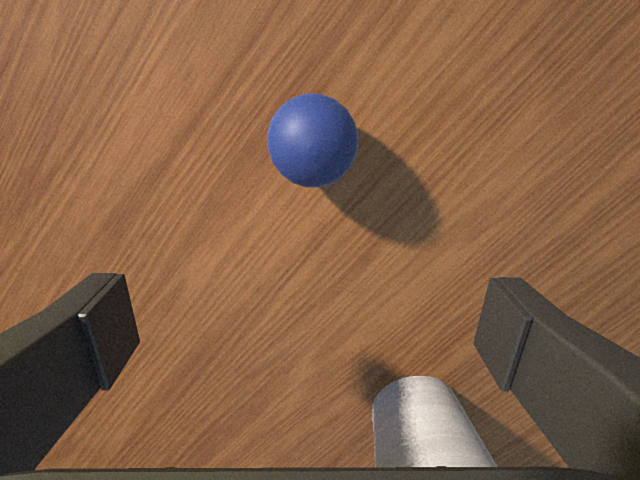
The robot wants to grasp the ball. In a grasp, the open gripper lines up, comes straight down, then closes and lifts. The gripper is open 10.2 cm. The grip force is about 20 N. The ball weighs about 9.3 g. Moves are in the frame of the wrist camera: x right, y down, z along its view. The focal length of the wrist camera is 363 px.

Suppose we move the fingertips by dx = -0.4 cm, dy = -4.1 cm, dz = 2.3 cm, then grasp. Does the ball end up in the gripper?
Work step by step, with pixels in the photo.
Open fingertips: (156, 179) and (442, 184)
Their height above the table: 1.6 cm
Way in: clear.
The fingers overlap it by 1.5 cm from their tips.
Width at the pads: 3.0 cm
Once gripped, the pads press on it about 15° from head-on.
Weight: about 9.3 g
Center of mass: (312, 142), 0.9 cm horizontally from the middle of where it's gripped
The pads can hold that.
Answer: Yes

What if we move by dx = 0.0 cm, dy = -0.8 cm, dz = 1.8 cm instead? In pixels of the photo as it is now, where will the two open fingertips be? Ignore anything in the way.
(160, 276) and (457, 279)

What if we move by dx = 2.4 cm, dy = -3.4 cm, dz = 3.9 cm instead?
(244, 205) and (496, 209)

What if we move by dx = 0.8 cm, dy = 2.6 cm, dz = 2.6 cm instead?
(191, 365) and (469, 366)

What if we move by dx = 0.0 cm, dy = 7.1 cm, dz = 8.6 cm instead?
(217, 412) and (409, 412)
